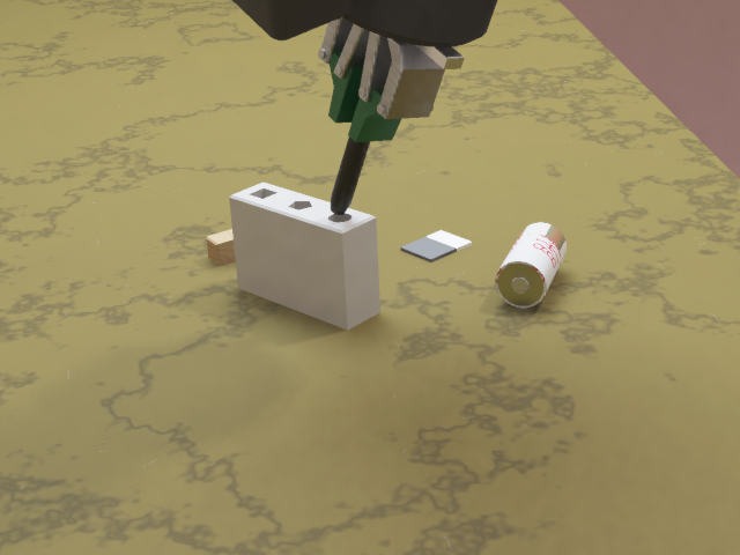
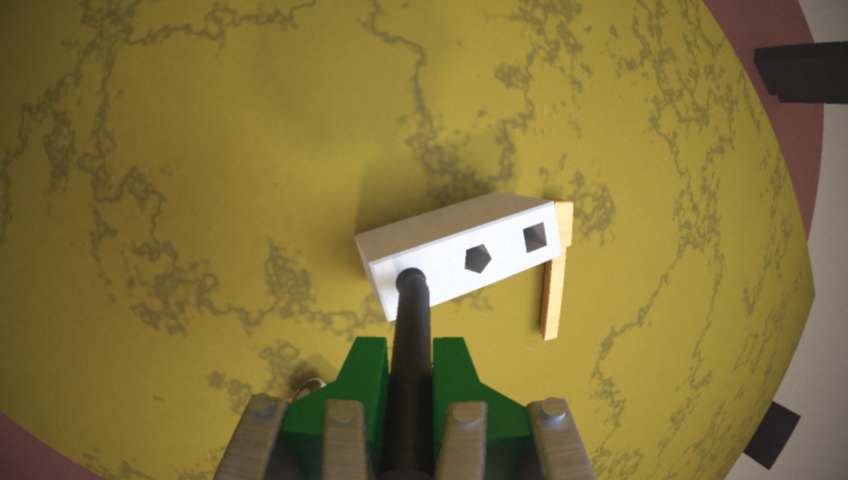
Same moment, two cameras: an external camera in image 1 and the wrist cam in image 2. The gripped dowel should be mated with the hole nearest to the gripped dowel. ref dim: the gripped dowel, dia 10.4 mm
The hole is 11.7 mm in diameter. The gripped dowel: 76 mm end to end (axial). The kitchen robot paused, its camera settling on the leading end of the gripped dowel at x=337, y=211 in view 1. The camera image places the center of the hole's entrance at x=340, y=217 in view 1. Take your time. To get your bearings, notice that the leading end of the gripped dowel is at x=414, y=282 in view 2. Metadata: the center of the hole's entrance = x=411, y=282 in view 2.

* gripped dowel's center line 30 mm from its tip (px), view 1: x=353, y=158
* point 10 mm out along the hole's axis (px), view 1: x=338, y=198
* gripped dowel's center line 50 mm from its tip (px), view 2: x=410, y=386
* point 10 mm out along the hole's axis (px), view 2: x=418, y=291
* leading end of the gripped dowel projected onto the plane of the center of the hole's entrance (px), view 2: x=412, y=280
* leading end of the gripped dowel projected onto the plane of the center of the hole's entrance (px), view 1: x=337, y=217
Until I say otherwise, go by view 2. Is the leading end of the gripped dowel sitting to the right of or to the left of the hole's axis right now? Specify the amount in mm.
right, 0.4 mm
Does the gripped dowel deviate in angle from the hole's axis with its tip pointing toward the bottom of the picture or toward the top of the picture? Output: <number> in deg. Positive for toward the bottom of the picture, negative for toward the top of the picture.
-11
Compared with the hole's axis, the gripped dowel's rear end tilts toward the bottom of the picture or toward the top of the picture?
down
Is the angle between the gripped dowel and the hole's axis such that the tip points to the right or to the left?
right
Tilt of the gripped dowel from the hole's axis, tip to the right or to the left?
right
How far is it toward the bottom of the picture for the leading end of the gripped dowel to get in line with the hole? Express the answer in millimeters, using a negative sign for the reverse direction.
1.0
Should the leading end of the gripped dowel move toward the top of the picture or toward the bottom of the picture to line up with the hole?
down
